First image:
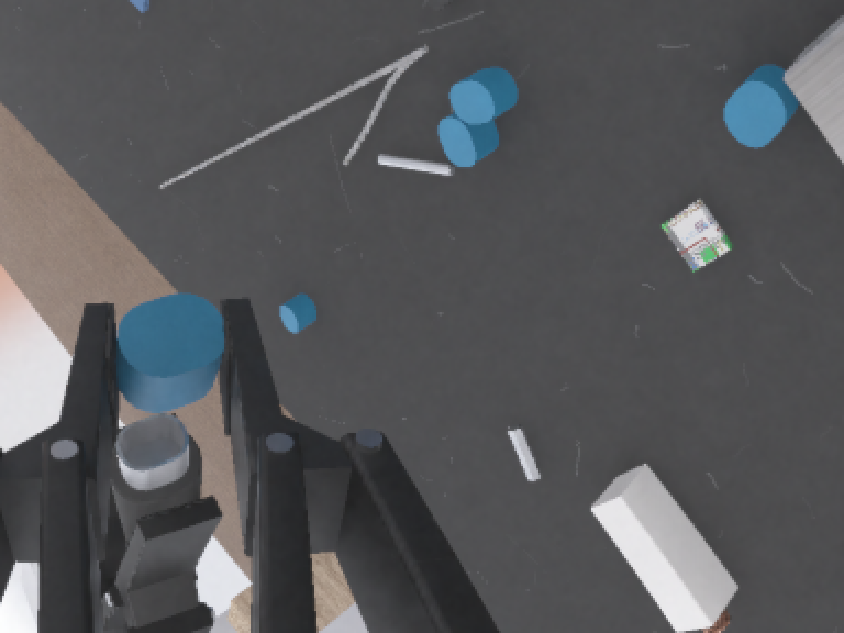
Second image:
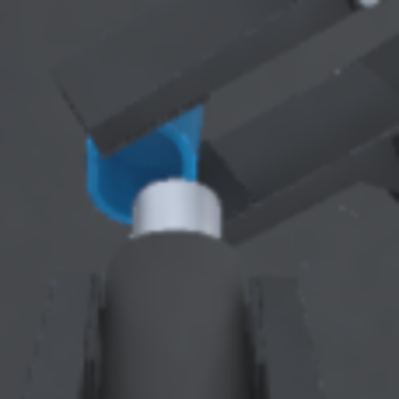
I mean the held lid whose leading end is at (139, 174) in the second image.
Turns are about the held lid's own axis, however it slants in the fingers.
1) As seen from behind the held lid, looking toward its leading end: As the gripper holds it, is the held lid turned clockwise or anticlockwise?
anticlockwise

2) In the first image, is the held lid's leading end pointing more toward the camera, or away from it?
away

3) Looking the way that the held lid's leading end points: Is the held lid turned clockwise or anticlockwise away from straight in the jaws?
anticlockwise

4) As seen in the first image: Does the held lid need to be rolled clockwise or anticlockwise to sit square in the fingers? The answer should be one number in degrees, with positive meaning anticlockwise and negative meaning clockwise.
-21
